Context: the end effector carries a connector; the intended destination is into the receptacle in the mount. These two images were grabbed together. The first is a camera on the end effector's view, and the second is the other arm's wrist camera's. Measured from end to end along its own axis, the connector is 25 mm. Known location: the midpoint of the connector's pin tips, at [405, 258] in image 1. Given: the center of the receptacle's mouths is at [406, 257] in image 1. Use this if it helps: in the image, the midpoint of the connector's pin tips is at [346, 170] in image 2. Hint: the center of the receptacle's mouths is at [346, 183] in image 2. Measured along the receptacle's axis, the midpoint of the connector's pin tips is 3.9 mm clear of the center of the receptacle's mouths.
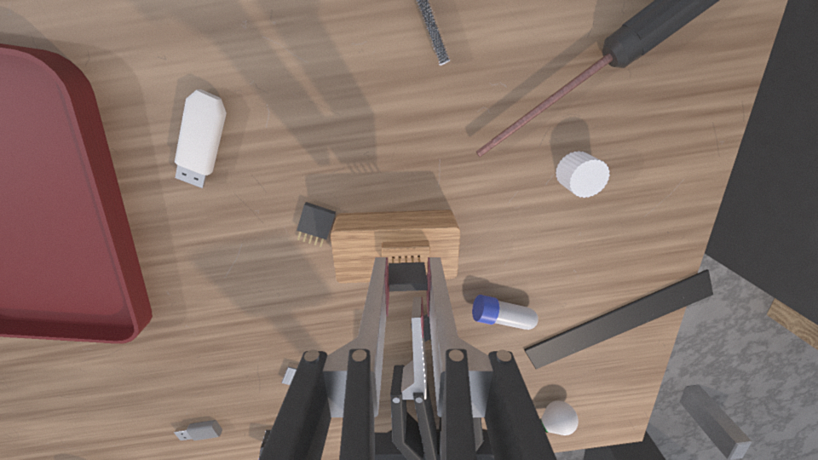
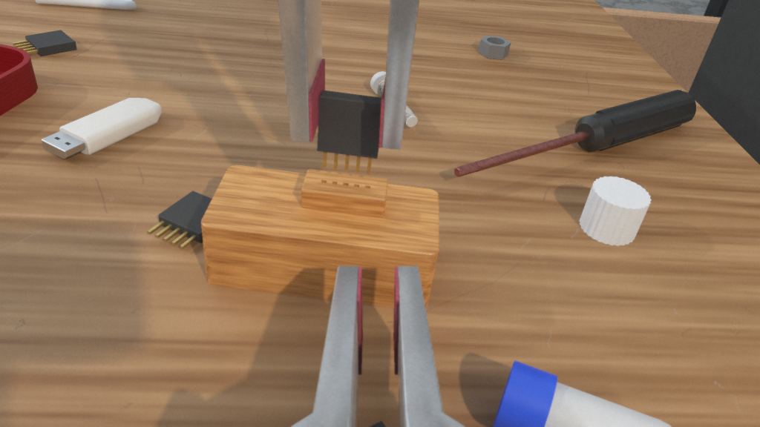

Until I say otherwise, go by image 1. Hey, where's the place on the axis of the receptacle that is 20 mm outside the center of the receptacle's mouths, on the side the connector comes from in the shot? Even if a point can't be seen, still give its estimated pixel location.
[408, 278]
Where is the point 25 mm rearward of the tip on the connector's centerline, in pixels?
[408, 287]
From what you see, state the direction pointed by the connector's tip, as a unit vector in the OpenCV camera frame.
[-0.05, -0.47, 0.88]
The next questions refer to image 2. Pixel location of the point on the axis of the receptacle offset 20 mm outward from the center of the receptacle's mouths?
[350, 128]
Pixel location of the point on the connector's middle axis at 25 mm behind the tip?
[352, 98]
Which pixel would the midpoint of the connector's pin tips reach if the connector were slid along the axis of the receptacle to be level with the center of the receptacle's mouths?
[345, 180]
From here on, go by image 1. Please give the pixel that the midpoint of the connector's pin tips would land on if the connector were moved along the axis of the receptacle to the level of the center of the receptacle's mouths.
[405, 254]
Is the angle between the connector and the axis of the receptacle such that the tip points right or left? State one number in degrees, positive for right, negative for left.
0.0
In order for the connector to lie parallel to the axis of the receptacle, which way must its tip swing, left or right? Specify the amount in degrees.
0.0°
